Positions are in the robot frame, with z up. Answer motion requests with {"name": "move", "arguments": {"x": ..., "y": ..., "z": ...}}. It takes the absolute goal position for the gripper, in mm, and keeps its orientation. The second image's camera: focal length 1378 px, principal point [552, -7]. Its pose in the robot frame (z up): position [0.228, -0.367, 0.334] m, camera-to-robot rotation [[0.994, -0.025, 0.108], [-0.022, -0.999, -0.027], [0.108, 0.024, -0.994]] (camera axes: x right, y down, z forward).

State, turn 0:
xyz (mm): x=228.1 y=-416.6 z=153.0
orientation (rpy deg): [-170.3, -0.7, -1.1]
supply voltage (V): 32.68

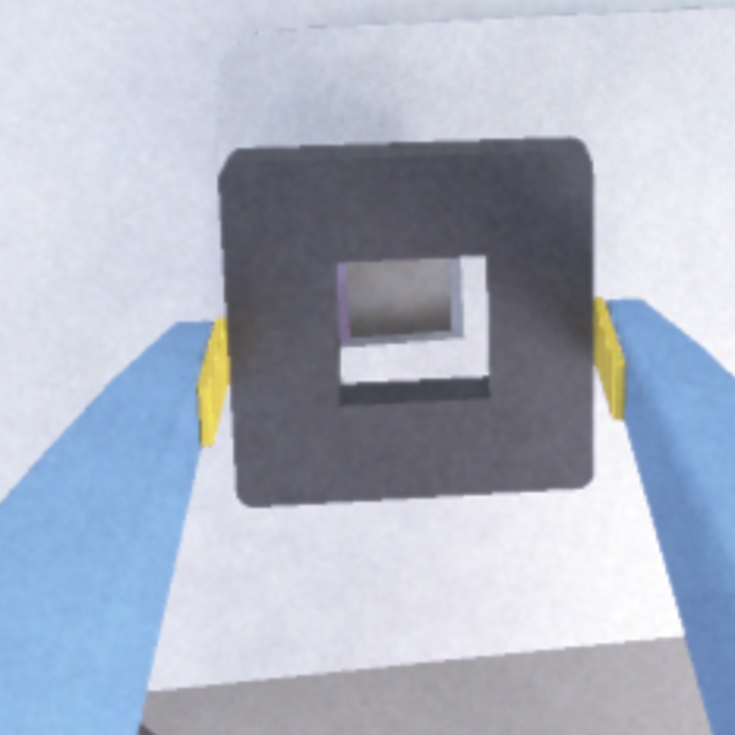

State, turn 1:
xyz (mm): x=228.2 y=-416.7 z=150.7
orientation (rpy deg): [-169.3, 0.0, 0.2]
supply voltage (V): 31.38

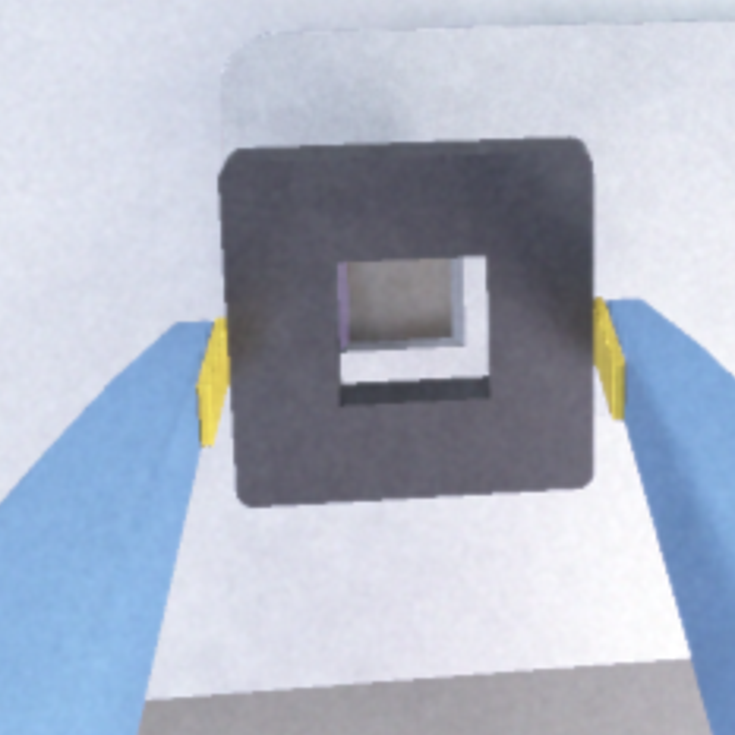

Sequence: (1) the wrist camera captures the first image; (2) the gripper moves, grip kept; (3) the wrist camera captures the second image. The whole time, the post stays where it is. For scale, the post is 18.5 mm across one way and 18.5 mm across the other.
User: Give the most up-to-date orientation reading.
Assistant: [-169.3, 0.0, 0.2]
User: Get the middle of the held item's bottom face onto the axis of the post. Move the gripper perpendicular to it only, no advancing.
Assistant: {"name": "move", "arguments": {"x": 226.4, "y": -416.6, "z": 150.7}}
